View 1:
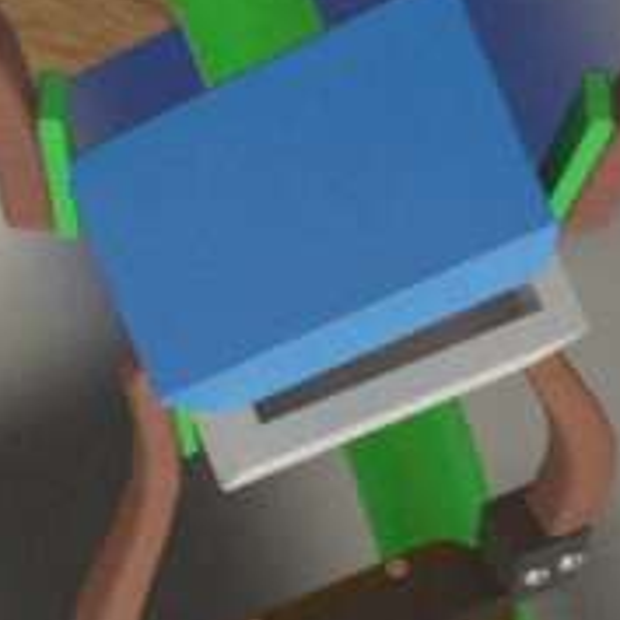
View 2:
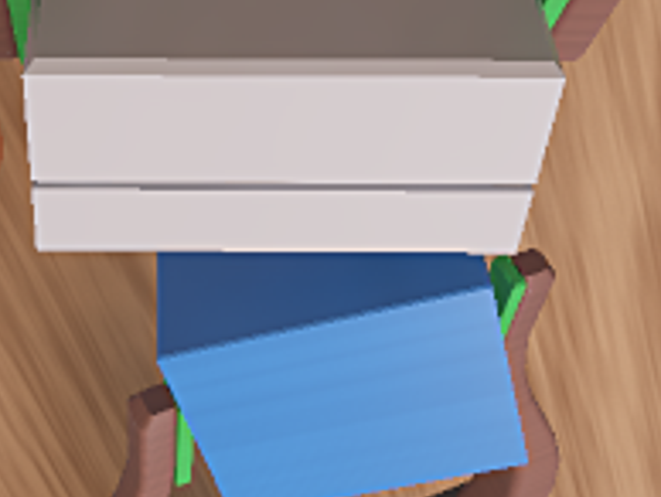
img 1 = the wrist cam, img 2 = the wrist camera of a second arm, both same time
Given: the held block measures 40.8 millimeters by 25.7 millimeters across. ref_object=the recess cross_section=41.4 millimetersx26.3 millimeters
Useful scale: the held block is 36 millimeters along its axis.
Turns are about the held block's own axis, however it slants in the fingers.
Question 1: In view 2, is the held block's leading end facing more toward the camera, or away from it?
toward
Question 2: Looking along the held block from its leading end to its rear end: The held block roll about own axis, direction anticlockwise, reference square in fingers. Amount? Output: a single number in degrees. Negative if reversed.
-23
